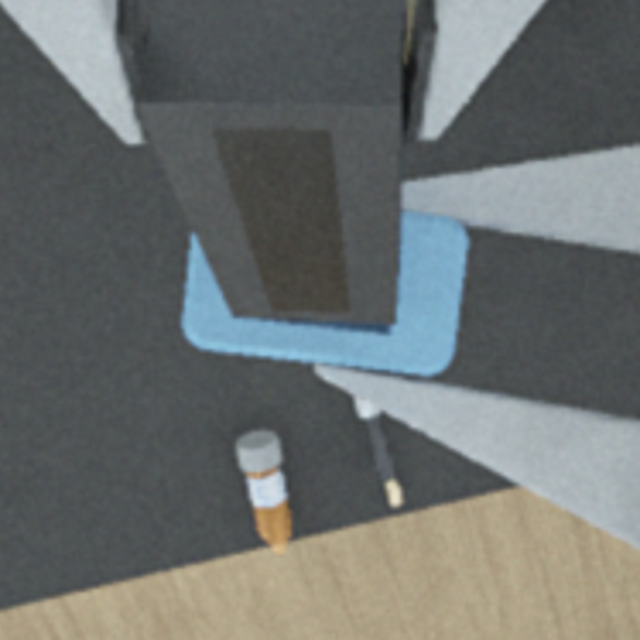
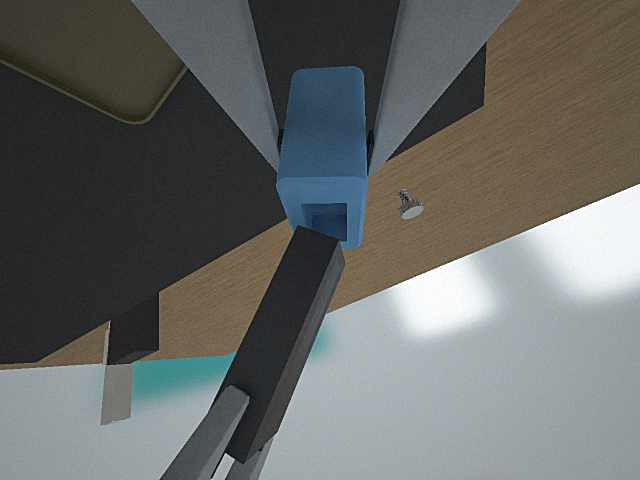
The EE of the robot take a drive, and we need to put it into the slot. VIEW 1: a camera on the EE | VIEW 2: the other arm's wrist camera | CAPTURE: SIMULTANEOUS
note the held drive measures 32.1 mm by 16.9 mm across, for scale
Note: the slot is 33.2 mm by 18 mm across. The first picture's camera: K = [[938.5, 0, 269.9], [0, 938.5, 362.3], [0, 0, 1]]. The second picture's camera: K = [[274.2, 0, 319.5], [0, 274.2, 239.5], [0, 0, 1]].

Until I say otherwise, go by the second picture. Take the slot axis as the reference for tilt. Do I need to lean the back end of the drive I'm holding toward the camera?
Yes.
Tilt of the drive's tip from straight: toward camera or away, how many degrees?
Toward, 9°
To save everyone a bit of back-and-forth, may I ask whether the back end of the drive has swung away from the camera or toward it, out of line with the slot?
Away
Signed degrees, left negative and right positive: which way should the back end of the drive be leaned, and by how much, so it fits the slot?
+20°
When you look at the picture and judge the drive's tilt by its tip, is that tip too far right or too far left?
The tip is too far right.
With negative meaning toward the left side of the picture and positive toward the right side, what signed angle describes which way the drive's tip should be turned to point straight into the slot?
-20°
